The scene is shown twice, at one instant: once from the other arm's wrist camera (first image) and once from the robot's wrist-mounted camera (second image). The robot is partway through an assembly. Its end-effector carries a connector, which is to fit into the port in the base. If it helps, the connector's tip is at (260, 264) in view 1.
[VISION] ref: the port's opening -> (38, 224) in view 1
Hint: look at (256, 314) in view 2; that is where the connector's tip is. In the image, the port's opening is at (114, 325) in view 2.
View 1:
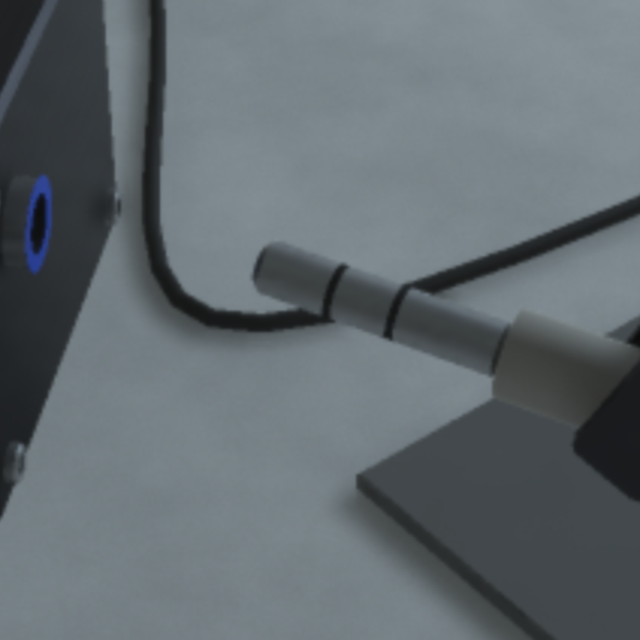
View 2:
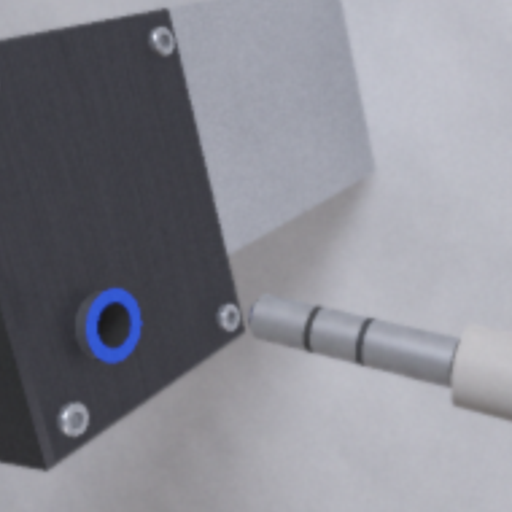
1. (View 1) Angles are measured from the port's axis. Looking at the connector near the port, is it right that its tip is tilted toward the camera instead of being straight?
No
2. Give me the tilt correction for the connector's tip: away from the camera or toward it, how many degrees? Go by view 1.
Toward the camera, 8°
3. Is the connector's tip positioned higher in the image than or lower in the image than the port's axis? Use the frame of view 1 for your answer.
Lower
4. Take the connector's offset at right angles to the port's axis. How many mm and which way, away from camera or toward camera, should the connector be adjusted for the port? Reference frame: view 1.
2.7 mm toward the camera.
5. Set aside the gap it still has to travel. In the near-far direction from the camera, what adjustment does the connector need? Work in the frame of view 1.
Move it nearer the camera.
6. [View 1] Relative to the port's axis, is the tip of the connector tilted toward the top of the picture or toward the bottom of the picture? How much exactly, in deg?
Up, 13°
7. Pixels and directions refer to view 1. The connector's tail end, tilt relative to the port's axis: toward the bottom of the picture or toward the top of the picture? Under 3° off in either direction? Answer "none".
Down
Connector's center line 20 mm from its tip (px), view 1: (424, 322)
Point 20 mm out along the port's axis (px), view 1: (210, 241)
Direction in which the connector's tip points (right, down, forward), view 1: [-0.90, -0.32, 0.29]
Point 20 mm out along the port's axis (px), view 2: (213, 329)
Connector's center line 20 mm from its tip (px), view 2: (389, 347)
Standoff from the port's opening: 25.6 mm
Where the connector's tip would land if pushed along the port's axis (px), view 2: (127, 311)
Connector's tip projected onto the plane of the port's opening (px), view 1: (42, 242)
